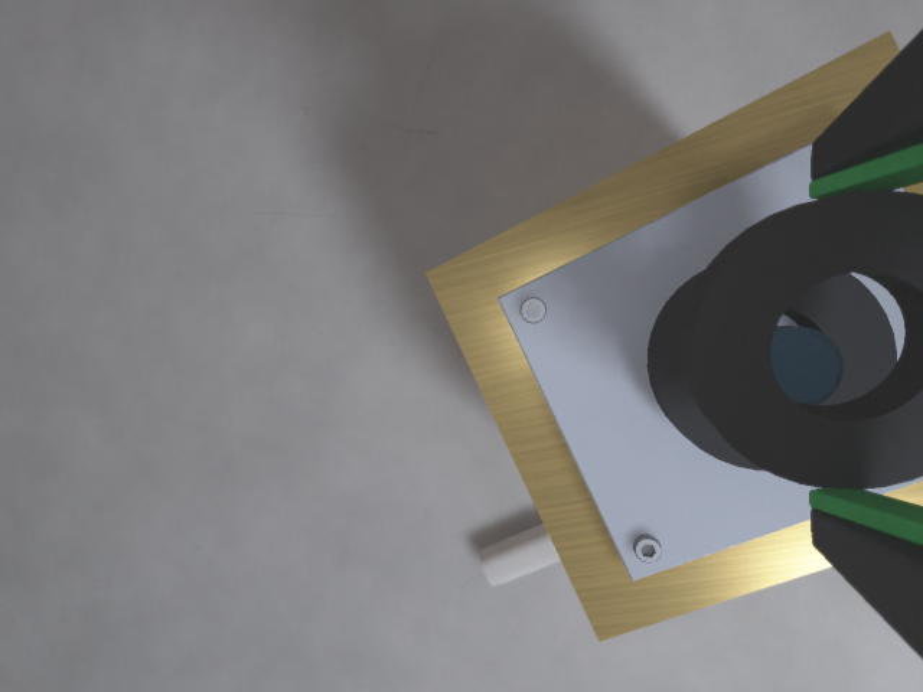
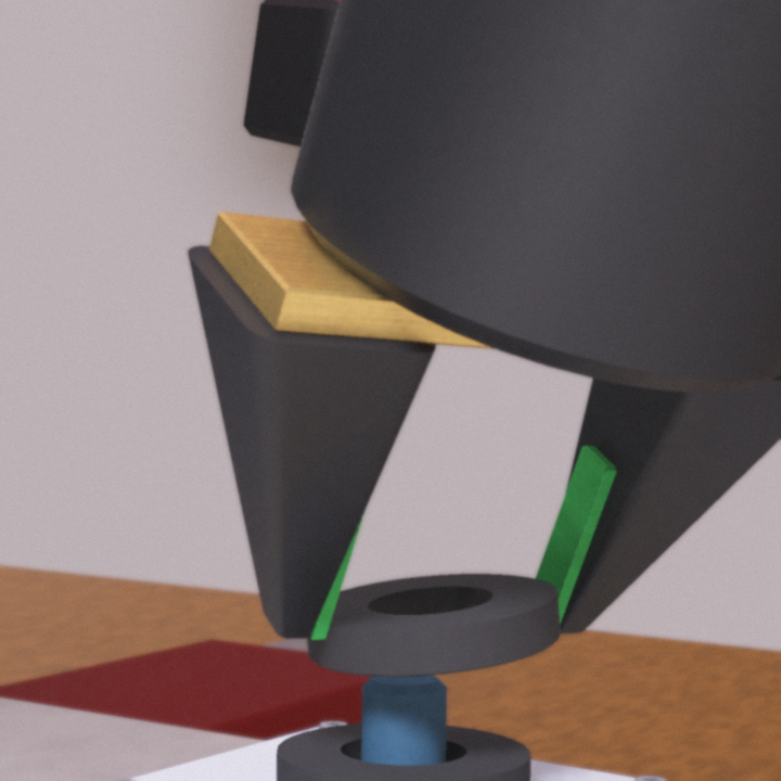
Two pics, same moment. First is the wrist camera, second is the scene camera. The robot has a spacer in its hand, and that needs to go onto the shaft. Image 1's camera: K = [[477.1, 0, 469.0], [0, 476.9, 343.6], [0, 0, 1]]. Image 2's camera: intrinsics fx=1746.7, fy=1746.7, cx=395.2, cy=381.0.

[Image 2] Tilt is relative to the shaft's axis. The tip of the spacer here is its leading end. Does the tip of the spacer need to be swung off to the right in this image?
No.
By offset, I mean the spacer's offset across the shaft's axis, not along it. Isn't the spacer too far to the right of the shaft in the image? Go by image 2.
Yes
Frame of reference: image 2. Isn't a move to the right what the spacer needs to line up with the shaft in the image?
No
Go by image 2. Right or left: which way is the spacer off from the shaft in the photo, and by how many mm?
Right, 4 mm
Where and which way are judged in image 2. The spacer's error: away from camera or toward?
Away from the camera.
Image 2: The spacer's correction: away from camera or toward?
Toward the camera.
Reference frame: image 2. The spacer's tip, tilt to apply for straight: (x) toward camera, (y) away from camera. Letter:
x
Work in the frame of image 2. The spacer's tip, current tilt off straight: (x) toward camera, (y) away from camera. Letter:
y
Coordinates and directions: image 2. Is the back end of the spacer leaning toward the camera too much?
Yes
